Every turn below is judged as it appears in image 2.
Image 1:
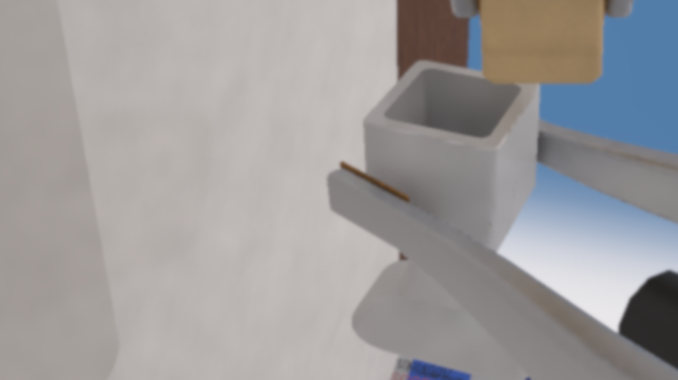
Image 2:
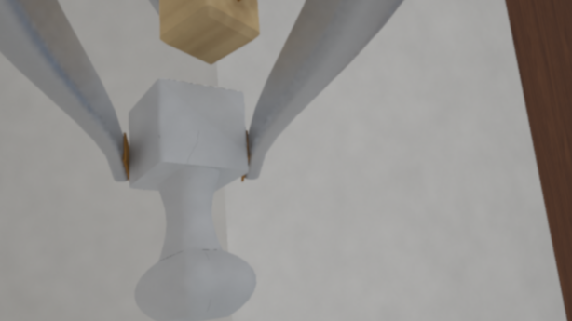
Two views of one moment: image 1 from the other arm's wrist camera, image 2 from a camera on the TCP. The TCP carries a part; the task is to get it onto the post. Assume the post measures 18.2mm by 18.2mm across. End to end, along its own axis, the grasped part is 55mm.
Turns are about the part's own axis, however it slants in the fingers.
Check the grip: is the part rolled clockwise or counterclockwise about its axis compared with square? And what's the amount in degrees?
24.1° clockwise
